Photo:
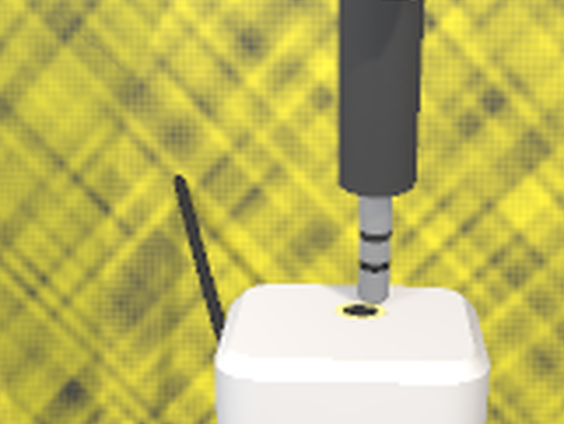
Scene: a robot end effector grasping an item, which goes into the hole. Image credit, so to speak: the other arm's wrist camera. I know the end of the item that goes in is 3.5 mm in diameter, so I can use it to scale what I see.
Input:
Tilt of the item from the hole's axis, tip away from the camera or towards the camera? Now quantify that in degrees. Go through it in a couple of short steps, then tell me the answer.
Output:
If it were straight, the item would be seen about 72° from end-on
It's seen about 61° from end-on
Its tail end leans 72 - 61 = 11° towards the camera, so its tip points away from the camera
Answer: Away, 11°
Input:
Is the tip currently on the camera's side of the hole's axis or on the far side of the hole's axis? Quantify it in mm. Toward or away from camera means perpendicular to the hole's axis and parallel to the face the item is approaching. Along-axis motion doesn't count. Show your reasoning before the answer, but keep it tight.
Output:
Tip at [373, 298], hole at [360, 311]
Gap along the axis ≈ 0.4 mm
Pushed straight in, it lands at [373, 302]
Its miss has a component of 9.3 px away from the camera
Scale that way ≈ 2.87 px/mm
Offset = 9.3 / 2.87 = 3.2 mm
Answer: Far side, 3.2 mm
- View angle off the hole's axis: 71°
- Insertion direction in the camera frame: [-0.02, 0.89, 0.45]
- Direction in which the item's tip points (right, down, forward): [-0.02, 0.79, 0.62]
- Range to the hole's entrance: 13.9 cm
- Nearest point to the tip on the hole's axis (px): [360, 307]
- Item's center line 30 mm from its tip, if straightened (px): [381, 13]
